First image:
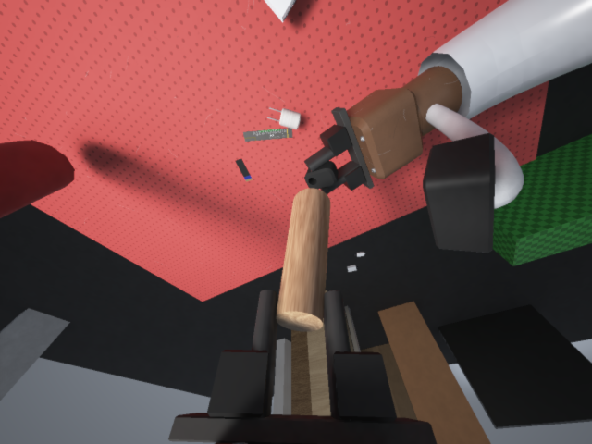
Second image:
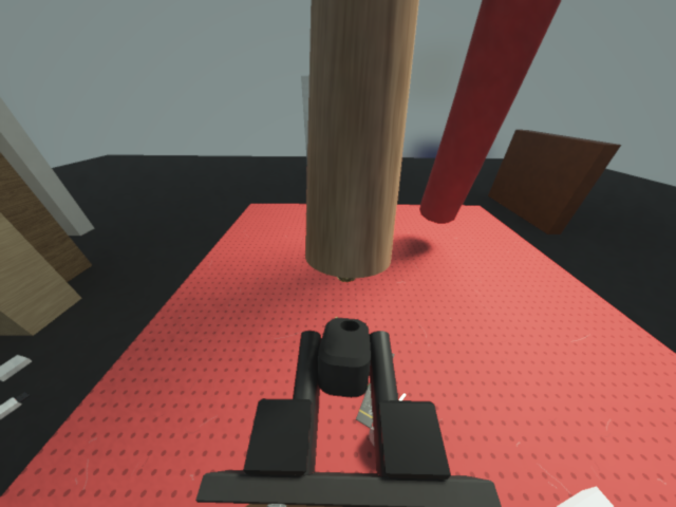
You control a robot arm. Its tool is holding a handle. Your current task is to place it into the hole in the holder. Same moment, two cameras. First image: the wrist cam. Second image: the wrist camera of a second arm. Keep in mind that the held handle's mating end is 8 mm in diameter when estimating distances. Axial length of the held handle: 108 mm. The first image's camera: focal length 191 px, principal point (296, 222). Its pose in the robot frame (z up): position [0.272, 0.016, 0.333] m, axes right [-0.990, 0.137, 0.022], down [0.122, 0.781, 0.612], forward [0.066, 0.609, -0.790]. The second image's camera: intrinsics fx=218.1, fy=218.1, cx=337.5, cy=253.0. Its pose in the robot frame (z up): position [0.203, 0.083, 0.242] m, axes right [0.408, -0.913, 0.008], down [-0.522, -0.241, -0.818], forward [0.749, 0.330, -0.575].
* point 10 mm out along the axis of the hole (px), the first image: (310, 187)
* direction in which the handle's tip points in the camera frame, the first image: [0.12, -0.65, 0.75]

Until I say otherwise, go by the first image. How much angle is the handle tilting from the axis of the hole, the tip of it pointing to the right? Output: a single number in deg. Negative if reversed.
-8

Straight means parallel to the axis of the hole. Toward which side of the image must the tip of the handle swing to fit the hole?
Right
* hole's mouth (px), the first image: (312, 181)
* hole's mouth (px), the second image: (349, 325)
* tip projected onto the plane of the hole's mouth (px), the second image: (343, 332)
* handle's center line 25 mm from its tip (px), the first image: (310, 215)

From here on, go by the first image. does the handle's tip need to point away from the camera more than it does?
no

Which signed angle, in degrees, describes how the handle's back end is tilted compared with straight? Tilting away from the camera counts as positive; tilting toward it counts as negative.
-8°
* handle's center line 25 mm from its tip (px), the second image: (350, 217)
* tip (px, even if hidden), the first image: (312, 198)
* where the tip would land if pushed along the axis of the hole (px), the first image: (318, 182)
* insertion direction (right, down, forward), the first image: [0.29, -0.71, 0.65]
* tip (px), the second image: (346, 277)

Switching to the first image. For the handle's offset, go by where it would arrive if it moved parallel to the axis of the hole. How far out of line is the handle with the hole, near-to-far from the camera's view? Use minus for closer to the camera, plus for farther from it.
-1.6 mm

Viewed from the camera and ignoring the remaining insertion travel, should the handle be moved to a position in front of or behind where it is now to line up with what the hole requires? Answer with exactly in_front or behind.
behind
